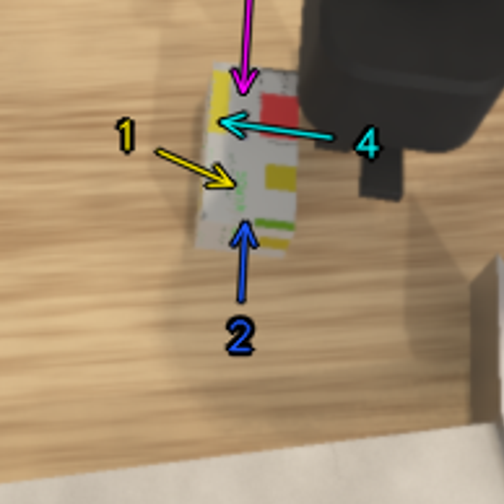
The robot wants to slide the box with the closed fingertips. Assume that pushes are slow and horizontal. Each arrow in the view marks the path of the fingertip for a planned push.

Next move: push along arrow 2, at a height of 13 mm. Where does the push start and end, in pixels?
From (241, 300) to (245, 224)

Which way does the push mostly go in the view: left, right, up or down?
up

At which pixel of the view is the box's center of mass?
(247, 158)

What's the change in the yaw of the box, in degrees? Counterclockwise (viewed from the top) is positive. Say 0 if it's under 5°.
0
